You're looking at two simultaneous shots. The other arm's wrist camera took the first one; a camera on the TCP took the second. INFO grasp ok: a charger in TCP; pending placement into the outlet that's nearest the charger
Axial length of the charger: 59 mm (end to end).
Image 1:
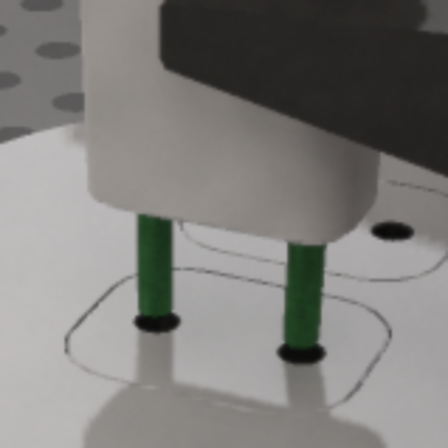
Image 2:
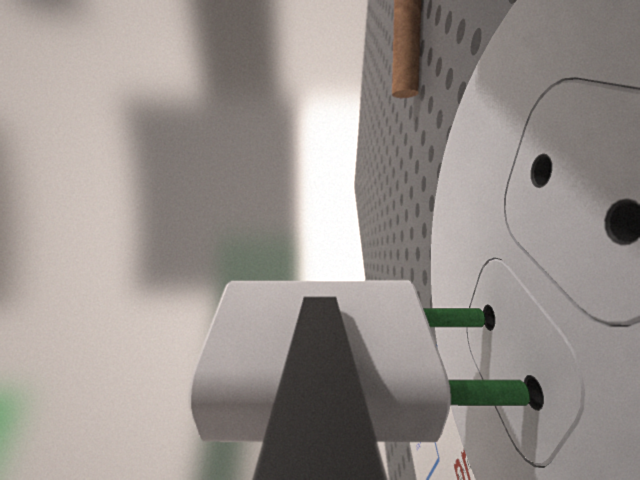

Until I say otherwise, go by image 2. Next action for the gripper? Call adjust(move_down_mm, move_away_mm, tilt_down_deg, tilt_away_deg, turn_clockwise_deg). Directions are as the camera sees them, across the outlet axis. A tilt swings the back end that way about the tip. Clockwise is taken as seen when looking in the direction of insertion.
adjust(-0.1, -0.2, 0, 0, 0)
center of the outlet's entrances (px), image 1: (228, 336)
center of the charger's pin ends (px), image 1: (227, 326)
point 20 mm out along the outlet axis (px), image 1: (233, 175)
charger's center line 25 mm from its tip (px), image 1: (232, 119)
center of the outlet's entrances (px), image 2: (508, 350)
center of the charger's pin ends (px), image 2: (500, 350)
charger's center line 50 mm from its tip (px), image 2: (259, 350)
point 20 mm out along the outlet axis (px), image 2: (410, 350)
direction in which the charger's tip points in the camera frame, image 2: [1.00, 0.00, -0.01]
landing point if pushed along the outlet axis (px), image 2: (507, 350)
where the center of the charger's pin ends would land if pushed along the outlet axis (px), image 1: (226, 337)
